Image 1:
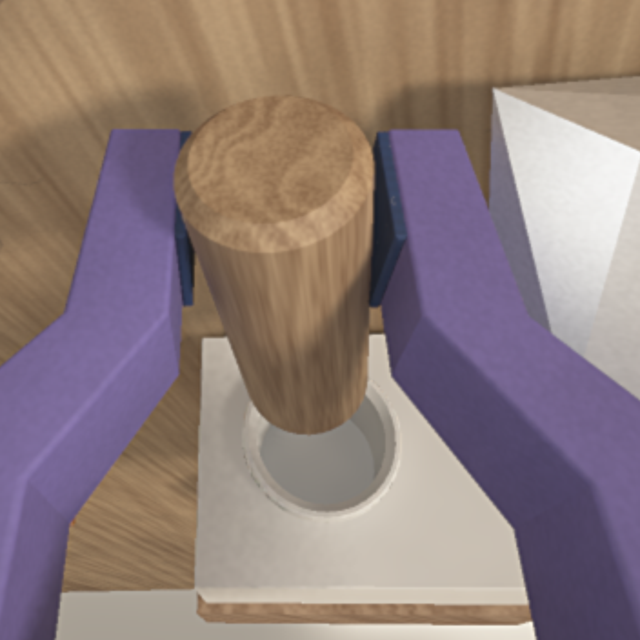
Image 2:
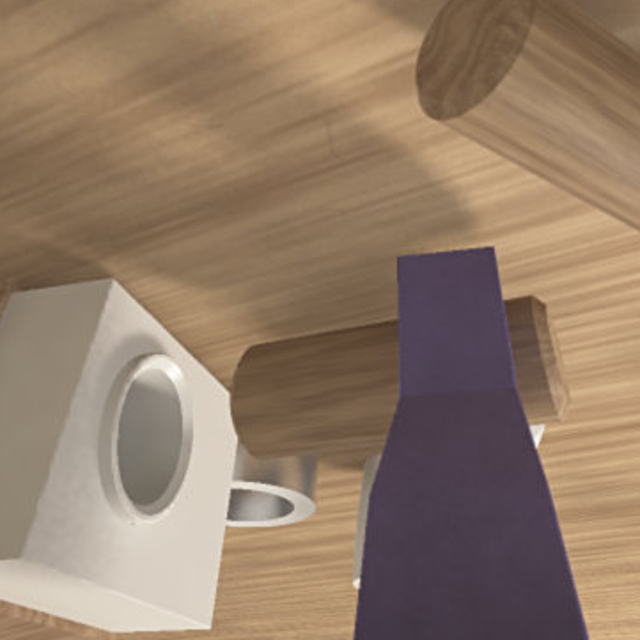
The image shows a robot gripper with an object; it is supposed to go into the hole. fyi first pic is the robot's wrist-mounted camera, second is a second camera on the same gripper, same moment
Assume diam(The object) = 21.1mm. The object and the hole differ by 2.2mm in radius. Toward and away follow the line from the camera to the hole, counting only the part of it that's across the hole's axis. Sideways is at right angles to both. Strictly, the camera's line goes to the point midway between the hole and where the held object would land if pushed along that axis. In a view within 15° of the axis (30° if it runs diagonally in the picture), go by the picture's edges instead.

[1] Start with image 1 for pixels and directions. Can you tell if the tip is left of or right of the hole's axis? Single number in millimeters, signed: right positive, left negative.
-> -4

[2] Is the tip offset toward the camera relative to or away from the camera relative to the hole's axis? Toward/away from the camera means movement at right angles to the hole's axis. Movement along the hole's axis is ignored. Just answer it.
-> Away

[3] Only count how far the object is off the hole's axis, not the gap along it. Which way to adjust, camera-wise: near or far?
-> Near.

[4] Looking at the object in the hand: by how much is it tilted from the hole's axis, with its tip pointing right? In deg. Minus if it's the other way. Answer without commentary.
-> 5.3

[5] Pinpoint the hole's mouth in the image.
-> (321, 432)

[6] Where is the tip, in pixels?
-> (306, 377)

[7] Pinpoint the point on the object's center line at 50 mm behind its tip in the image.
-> (278, 214)

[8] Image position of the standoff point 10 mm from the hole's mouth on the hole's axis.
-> (323, 415)

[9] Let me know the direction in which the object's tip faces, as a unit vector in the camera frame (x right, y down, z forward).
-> [0.16, 0.60, 0.78]

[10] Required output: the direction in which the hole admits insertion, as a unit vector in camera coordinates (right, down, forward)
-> [0.07, 0.60, 0.79]

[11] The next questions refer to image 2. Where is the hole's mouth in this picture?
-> (159, 432)

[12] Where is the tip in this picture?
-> (251, 401)

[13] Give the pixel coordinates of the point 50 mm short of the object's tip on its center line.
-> (498, 363)

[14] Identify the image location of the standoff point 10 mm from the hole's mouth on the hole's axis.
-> (203, 428)

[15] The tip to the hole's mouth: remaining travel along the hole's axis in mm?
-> 22 mm

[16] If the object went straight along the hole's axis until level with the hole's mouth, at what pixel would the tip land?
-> (154, 411)

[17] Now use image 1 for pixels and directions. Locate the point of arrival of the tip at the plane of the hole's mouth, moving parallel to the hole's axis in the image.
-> (302, 417)
